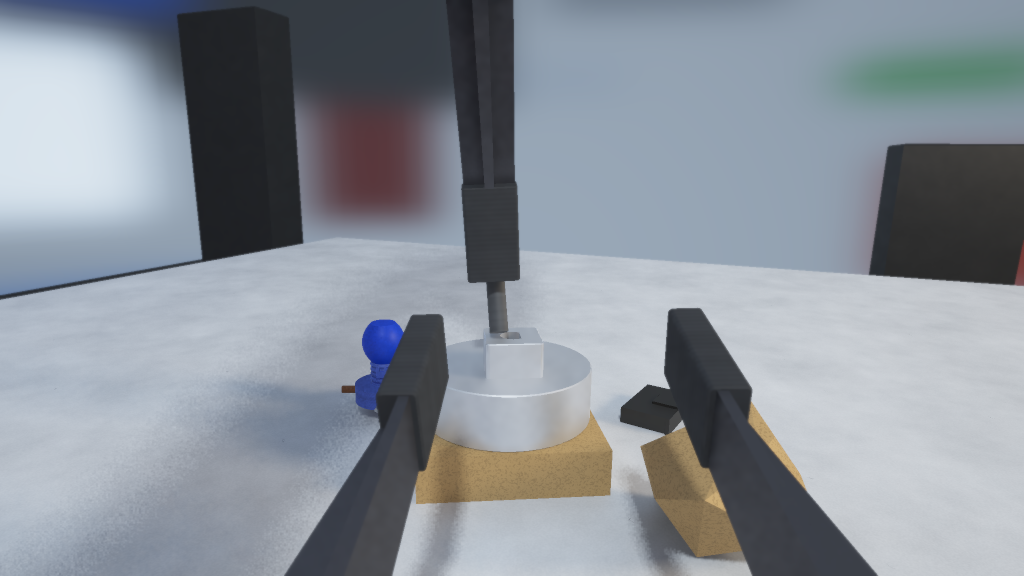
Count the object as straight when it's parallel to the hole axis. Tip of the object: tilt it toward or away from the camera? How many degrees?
Away, 21°
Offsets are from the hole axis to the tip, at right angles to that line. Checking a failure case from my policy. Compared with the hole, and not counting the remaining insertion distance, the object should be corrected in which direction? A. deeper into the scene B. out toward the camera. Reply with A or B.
A
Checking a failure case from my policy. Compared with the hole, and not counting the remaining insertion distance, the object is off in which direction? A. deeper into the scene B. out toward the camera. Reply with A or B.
B
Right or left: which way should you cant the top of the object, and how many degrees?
Right, 5 degrees
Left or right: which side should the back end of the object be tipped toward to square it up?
Right
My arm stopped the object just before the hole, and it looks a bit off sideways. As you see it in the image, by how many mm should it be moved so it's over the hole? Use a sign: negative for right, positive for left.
-5.2 mm
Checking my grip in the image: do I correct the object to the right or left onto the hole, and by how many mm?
Right, 5.2 mm
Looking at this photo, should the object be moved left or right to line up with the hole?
It should be moved right.
